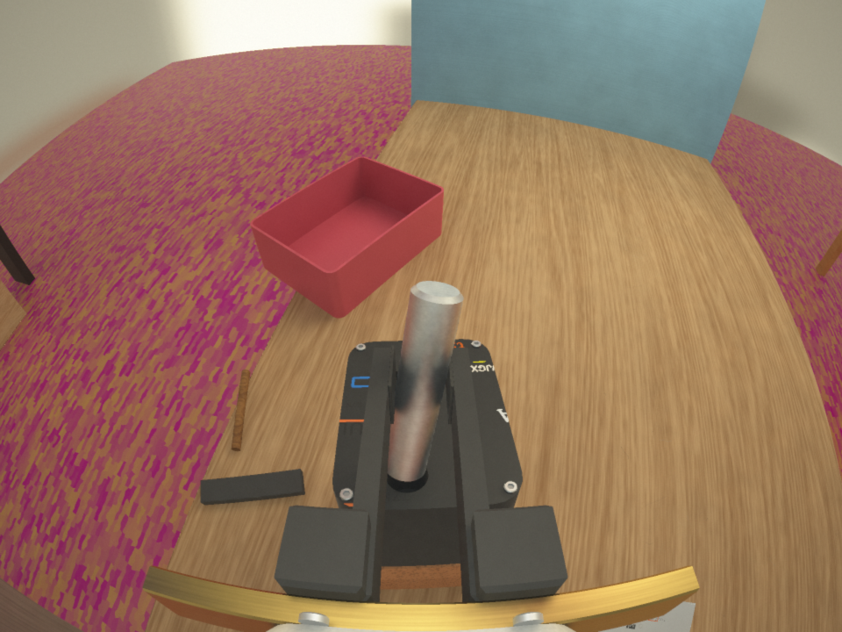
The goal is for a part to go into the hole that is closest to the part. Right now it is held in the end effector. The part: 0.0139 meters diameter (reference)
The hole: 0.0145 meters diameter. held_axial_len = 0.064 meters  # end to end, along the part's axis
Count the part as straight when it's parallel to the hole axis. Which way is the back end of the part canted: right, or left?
It's canted right.

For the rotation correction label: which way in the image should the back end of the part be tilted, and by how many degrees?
Left, 10°

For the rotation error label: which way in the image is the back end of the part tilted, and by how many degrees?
Right, 10°

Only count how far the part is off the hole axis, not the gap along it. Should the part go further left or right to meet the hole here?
right

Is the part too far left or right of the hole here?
left

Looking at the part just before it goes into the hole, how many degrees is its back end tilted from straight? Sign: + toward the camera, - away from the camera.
-9°

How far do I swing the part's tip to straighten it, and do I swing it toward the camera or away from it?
9°, away from the camera
